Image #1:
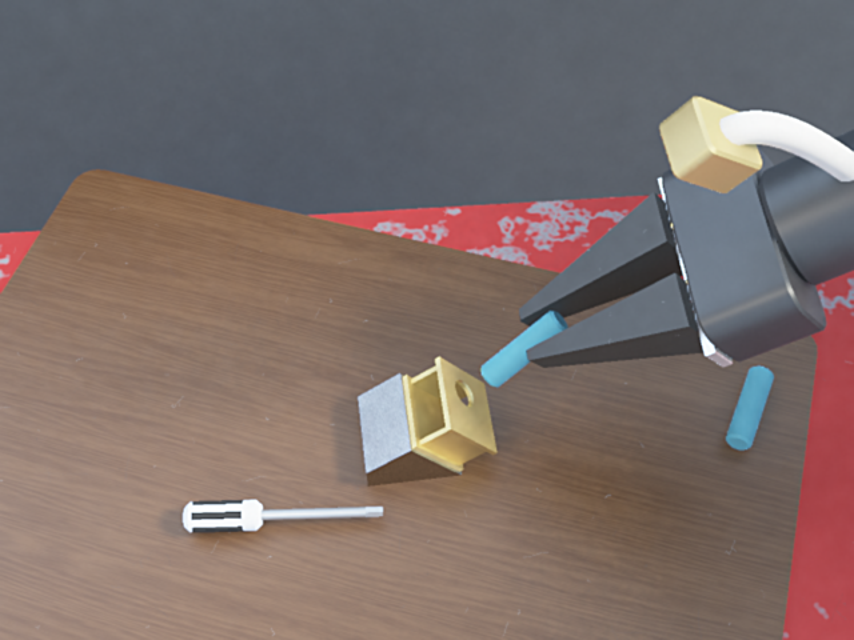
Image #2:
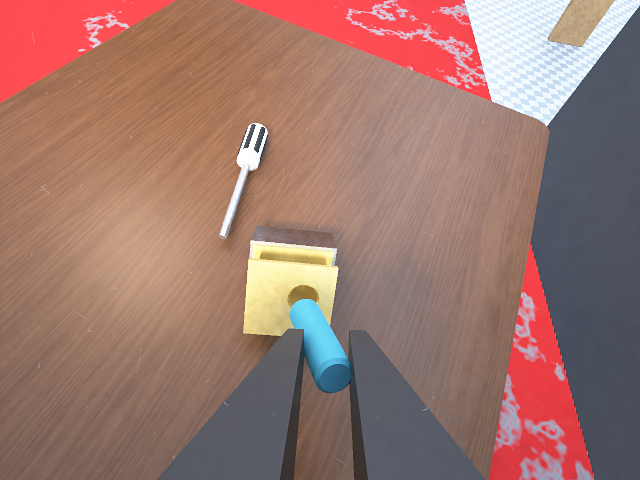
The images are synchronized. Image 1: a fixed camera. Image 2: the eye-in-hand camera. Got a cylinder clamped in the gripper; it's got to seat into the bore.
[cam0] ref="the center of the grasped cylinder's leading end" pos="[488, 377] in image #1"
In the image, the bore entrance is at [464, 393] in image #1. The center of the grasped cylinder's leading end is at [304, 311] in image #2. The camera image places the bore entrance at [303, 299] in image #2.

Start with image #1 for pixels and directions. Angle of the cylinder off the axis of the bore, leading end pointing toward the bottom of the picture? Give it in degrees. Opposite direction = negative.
10.1
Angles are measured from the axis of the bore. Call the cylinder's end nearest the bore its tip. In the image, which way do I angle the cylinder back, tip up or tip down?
Tip up
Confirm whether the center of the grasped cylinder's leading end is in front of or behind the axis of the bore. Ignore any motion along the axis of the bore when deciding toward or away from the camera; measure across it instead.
In front
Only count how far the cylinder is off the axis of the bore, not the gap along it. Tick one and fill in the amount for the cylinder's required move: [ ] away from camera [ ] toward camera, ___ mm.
Away from camera, 3 mm
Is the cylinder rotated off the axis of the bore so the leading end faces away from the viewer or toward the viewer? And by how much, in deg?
Toward, 4.4 degrees
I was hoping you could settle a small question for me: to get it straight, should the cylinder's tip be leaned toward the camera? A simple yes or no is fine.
No
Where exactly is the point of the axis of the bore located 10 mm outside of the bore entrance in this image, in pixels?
[477, 386]
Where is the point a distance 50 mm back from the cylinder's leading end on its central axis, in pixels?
[552, 327]
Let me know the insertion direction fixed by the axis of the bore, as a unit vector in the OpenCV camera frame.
[-0.77, 0.44, 0.46]
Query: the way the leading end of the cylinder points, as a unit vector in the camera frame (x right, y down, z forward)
[-0.71, 0.60, 0.37]
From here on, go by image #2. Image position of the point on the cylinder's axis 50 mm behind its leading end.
[330, 367]
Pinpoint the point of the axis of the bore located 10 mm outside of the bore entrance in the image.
[303, 307]
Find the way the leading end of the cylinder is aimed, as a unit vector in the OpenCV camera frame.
[-0.25, -0.28, 0.93]
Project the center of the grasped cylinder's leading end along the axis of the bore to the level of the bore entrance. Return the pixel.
[303, 294]
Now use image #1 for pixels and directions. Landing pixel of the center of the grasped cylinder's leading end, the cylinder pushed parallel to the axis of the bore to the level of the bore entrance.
[461, 392]
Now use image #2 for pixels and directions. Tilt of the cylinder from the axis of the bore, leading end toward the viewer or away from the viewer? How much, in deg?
Away, 0.7 degrees
